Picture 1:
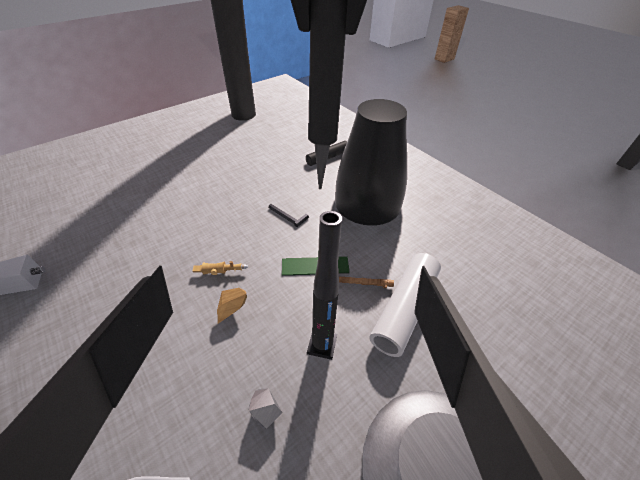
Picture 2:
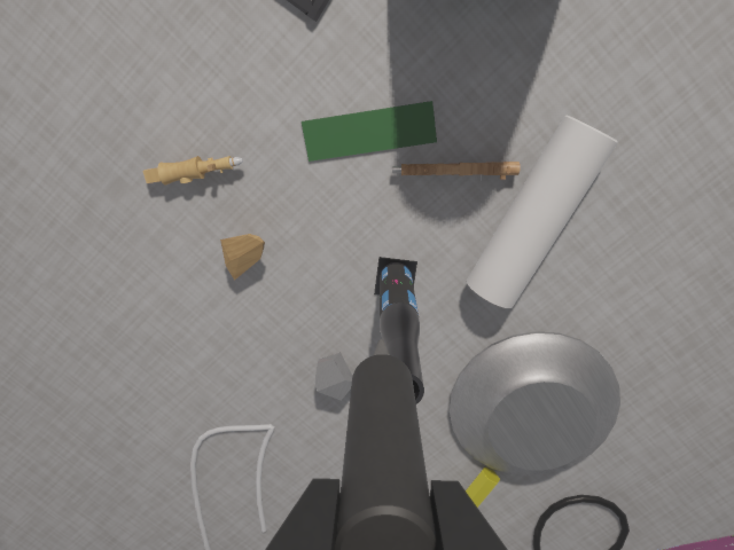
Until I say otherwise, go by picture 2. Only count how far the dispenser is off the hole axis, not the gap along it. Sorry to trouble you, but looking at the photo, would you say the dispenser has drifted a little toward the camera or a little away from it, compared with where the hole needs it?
toward
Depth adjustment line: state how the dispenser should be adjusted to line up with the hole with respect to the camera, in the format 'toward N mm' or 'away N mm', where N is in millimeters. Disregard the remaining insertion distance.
away 23.0 mm
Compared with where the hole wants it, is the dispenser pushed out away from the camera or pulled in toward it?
Pulled in
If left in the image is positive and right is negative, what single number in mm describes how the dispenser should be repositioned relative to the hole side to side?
-8.0 mm
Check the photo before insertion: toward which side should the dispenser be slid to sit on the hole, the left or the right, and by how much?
The right, 8.0 mm
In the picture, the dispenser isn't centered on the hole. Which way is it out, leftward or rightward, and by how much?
Leftward, 8.0 mm
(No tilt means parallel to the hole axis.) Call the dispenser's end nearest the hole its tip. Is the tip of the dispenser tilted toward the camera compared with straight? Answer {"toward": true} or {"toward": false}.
{"toward": false}
